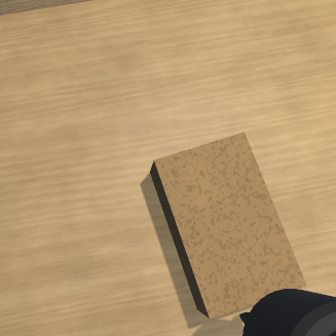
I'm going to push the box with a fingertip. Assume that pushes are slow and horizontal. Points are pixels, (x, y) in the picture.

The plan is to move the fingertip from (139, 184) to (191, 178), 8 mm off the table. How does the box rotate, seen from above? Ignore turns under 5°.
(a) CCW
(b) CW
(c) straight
b
